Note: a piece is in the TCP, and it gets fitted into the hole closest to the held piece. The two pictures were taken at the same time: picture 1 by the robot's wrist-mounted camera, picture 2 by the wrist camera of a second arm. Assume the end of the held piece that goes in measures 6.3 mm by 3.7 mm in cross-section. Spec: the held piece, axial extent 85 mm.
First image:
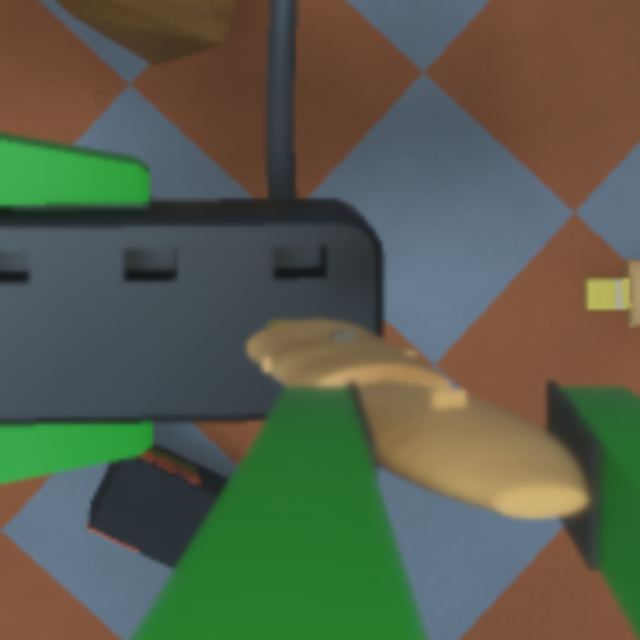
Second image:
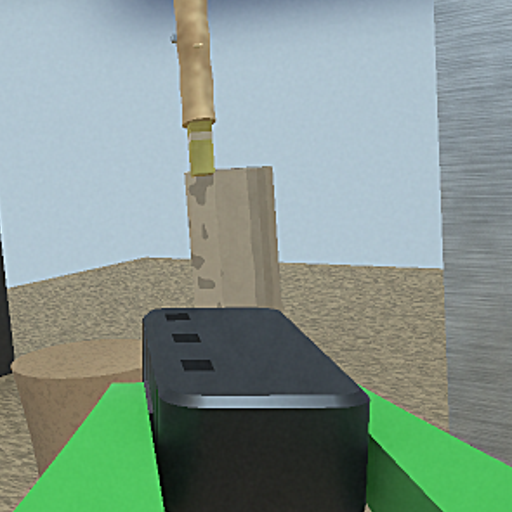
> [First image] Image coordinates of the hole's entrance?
(299, 262)
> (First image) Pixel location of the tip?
(296, 335)
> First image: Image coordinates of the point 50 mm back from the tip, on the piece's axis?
(408, 411)
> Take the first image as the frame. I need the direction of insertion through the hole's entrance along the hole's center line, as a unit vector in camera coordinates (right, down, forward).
[-0.04, -0.12, 0.99]
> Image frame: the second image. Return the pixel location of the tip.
(202, 175)
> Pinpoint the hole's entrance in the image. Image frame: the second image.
(177, 316)
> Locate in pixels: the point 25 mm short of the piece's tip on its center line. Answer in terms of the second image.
(192, 30)
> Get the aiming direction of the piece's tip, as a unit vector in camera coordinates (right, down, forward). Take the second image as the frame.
[0.08, 1.00, 0.05]
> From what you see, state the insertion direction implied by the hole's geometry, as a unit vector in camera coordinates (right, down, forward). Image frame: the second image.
[0.01, 0.99, 0.16]
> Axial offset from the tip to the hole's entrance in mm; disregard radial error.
25.7 mm
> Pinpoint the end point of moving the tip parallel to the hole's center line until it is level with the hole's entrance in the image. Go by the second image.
(200, 319)
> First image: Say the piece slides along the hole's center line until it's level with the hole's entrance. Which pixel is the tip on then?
(278, 293)
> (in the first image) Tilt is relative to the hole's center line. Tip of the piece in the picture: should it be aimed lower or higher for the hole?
higher
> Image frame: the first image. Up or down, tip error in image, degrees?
Down 4°
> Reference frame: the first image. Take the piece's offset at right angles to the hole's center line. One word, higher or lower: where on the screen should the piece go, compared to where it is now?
higher
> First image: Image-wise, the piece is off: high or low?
Low
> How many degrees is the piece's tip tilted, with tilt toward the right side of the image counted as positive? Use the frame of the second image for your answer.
5°
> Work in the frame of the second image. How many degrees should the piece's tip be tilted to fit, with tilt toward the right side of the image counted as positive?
-5°
